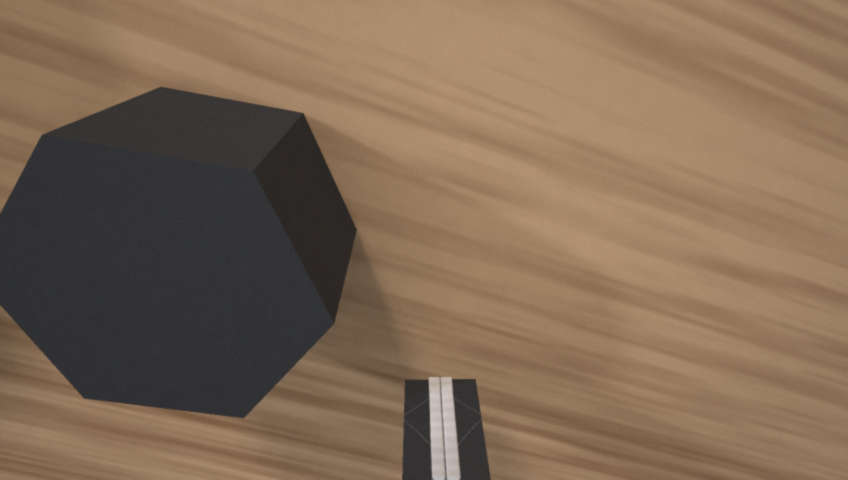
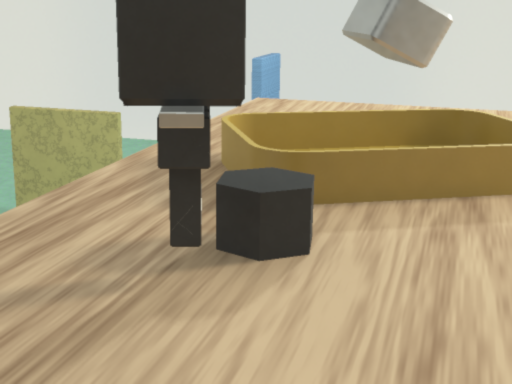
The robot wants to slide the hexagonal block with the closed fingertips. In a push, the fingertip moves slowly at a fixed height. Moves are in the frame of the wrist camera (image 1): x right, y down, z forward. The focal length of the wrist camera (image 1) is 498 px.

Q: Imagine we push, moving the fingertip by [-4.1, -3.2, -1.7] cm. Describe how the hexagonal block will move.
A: It slides along with almost no turn.
